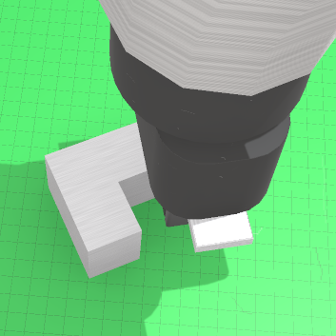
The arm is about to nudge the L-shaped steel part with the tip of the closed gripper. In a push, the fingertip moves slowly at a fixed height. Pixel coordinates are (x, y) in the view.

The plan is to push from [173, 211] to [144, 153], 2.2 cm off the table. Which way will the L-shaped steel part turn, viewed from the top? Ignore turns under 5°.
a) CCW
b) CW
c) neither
a

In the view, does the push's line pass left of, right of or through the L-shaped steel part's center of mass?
Right of it

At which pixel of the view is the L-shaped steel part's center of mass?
[123, 182]

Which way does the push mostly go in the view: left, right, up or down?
up
